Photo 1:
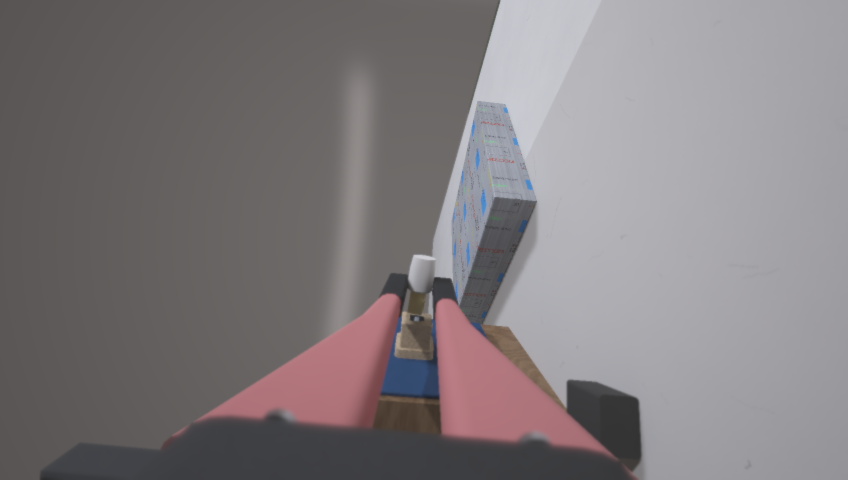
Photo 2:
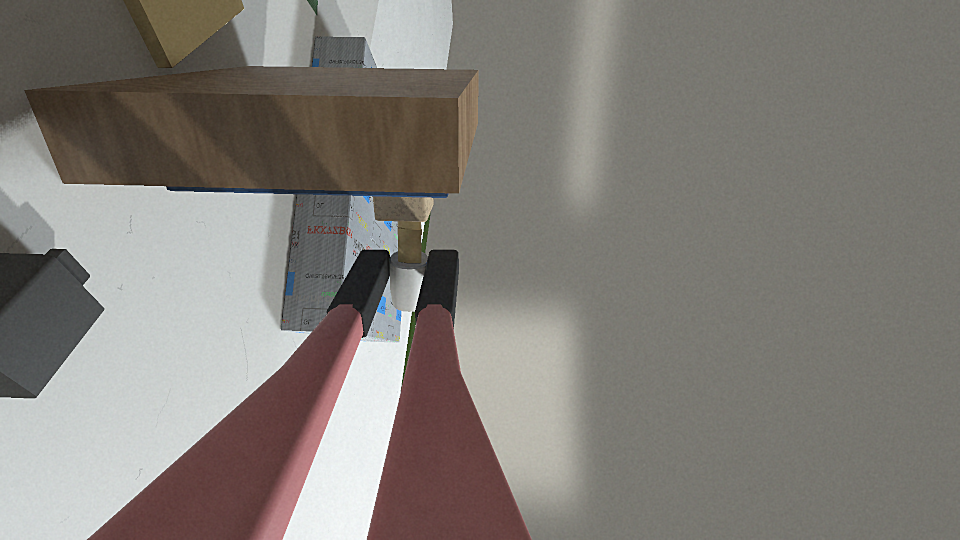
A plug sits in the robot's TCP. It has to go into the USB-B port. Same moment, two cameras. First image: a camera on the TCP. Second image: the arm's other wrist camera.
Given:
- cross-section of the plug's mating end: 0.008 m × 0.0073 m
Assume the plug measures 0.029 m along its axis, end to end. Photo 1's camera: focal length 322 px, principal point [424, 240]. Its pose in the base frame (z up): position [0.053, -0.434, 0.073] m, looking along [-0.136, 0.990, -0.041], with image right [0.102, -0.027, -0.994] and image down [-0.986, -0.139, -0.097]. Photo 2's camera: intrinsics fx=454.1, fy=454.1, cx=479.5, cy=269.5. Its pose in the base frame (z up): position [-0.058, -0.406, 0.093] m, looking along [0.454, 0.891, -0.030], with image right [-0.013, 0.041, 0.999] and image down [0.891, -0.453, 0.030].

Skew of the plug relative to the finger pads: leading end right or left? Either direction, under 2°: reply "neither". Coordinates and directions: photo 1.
Left

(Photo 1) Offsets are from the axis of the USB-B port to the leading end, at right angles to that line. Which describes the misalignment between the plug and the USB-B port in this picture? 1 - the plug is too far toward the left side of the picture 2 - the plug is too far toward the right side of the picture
1

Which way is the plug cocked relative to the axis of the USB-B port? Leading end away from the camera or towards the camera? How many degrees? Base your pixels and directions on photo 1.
Towards, 1°

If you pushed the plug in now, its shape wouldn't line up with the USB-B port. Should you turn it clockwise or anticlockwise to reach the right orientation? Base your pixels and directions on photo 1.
Turn it anticlockwise.
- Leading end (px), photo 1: [415, 312]
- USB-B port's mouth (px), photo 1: [417, 318]
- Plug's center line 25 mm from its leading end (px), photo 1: [423, 265]
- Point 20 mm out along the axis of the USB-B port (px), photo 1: [420, 281]
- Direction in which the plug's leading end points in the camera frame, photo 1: [-0.16, 0.98, 0.11]
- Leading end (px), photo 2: [409, 223]
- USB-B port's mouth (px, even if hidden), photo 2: [405, 212]
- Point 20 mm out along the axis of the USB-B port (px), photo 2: [409, 269]
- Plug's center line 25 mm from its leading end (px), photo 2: [409, 292]
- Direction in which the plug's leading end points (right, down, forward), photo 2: [0.08, -0.88, -0.48]
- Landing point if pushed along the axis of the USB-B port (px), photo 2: [408, 213]
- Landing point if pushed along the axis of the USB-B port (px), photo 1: [414, 318]
